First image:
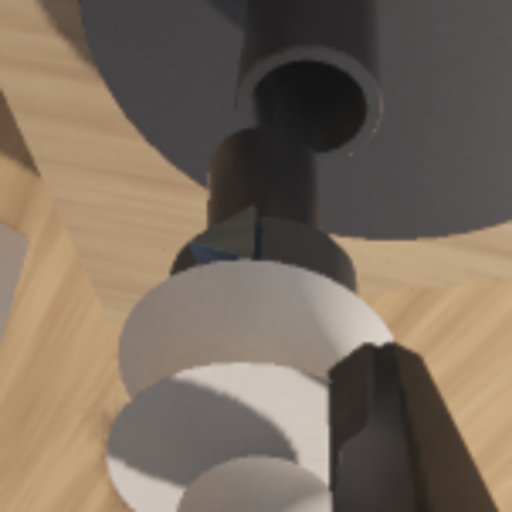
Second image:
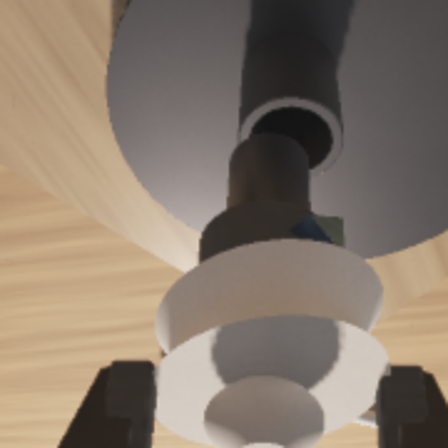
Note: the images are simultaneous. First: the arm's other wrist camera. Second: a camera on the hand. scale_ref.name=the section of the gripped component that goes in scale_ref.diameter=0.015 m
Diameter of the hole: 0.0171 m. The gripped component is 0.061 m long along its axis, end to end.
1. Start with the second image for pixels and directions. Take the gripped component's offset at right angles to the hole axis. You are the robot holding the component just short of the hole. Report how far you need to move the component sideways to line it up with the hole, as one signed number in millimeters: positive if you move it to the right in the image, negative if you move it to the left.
+4 mm
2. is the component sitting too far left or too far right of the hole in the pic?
too far left
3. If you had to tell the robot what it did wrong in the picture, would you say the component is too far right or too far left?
I'd say it's too far left.
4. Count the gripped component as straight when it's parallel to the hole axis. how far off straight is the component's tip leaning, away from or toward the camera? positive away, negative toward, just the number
-4°
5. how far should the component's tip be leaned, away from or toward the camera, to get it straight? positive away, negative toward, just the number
+4°
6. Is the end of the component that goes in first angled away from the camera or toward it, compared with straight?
toward
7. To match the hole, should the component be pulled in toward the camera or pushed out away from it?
Pushed out
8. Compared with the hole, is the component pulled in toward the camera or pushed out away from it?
Pulled in
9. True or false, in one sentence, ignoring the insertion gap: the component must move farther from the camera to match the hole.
True, it must move farther from the camera.
